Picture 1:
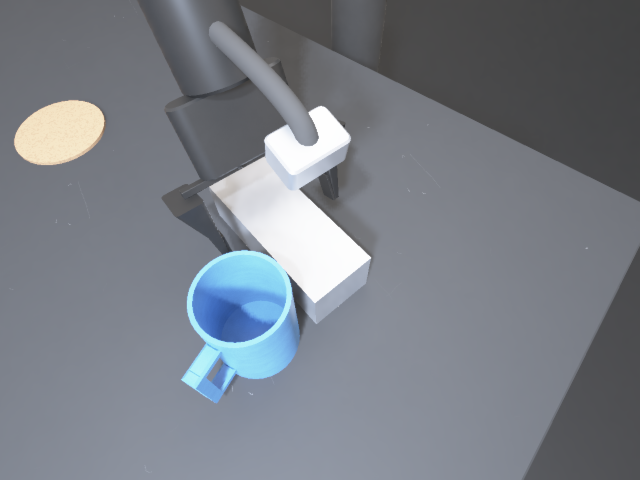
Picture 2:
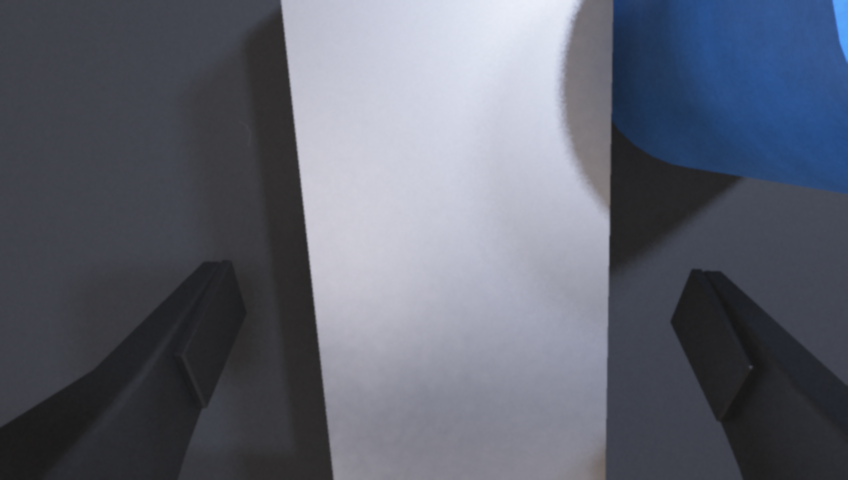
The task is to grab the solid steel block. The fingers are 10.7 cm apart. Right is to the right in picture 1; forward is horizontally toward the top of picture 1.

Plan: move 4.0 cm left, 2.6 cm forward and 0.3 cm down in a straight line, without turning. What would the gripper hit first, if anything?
Nothing
